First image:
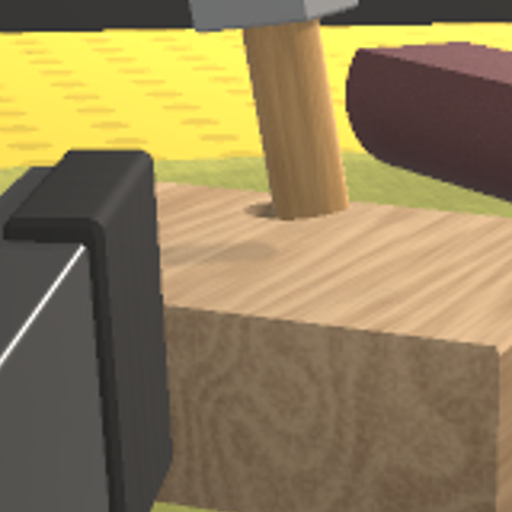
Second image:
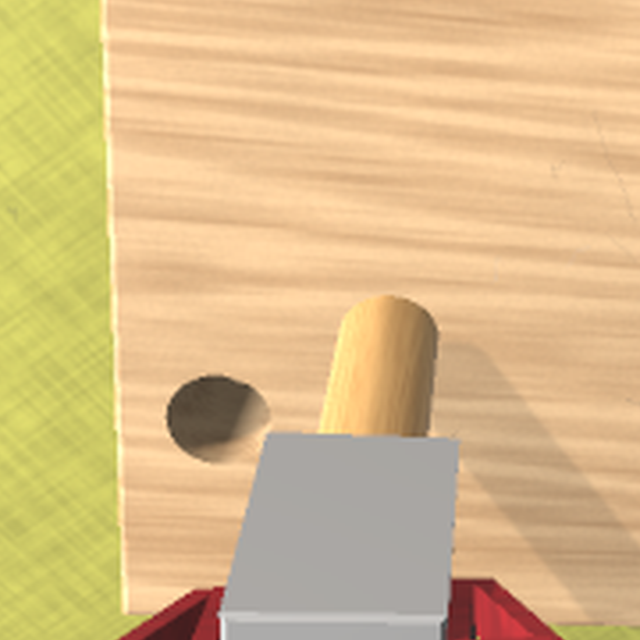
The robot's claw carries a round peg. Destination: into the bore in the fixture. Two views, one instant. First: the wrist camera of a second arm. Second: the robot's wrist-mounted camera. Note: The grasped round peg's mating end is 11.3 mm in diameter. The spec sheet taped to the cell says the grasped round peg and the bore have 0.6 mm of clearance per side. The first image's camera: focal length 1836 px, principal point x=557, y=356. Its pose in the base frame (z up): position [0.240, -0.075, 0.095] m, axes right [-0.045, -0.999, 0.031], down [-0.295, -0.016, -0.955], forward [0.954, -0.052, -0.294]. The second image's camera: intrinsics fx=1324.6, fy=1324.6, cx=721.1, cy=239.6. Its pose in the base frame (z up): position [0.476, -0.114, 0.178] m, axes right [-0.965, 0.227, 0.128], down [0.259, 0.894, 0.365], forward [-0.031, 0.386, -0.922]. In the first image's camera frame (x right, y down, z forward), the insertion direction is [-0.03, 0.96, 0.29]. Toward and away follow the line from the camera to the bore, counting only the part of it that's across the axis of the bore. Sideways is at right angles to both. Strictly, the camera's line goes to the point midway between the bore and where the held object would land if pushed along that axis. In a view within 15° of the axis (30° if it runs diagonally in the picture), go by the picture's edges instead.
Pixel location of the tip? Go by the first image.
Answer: x=312, y=211

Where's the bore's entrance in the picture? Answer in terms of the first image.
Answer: x=279, y=210

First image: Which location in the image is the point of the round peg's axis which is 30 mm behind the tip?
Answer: x=277, y=10

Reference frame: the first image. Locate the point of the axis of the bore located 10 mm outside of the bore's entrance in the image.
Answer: x=279, y=150

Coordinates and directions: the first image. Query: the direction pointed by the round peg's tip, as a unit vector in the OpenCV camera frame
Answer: [0.14, 0.96, 0.26]

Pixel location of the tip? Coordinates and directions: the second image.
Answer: x=389, y=335

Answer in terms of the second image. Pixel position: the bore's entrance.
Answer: x=219, y=420

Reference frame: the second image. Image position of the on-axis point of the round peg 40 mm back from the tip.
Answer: x=350, y=586

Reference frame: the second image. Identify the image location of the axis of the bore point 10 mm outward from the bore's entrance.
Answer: x=200, y=462

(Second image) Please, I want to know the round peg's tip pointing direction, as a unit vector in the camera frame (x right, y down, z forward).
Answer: [-0.12, -0.52, 0.85]

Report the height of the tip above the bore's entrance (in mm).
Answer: 5 mm

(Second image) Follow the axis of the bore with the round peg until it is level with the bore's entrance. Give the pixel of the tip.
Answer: x=394, y=316

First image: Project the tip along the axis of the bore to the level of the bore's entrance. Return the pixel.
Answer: x=312, y=247

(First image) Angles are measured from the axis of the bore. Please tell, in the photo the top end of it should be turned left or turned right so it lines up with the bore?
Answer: right

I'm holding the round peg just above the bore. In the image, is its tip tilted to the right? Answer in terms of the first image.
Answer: Yes

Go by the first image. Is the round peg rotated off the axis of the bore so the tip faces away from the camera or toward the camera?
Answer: Toward

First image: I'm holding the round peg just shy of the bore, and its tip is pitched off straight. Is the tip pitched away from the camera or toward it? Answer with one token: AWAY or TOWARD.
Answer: TOWARD

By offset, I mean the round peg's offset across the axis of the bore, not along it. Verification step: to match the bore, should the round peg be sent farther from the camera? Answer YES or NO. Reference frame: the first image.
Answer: YES

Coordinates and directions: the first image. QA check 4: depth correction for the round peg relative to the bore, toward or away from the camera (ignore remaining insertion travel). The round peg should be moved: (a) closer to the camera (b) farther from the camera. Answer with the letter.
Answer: b
